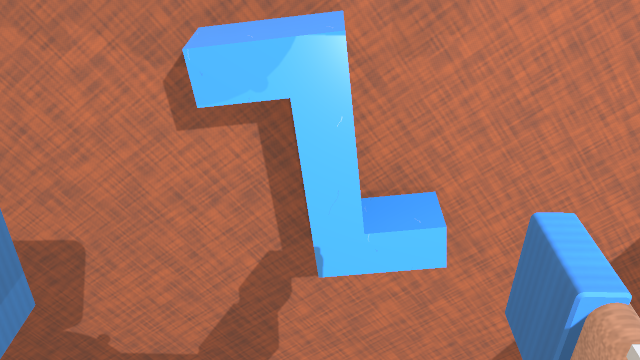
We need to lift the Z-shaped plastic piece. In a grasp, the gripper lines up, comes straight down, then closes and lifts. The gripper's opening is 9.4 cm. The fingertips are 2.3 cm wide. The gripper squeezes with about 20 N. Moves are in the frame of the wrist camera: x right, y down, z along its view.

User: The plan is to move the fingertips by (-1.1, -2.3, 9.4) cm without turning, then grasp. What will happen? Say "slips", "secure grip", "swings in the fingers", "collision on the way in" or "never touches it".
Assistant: secure grip

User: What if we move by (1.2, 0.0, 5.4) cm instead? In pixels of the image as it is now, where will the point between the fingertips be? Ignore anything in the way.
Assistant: (326, 233)

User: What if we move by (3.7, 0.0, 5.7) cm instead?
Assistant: (410, 232)
